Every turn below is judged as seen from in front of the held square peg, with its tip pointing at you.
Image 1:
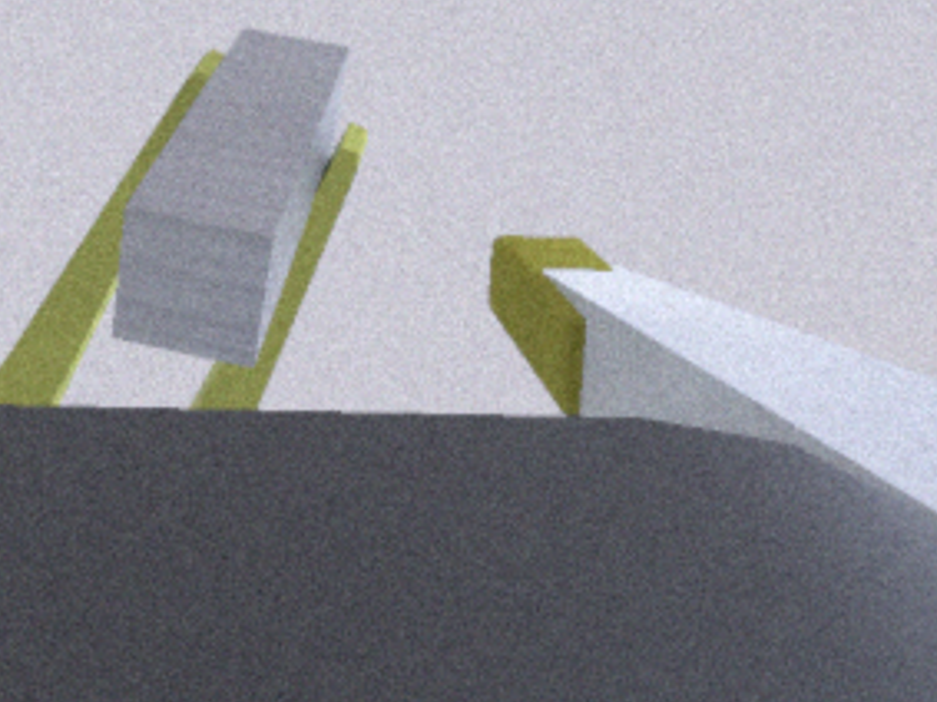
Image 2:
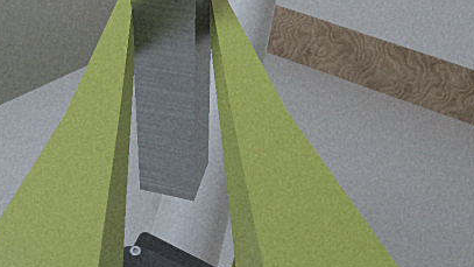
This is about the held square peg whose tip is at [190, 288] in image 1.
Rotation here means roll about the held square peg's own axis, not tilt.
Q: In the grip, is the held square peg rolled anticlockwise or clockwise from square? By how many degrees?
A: anticlockwise, 18°
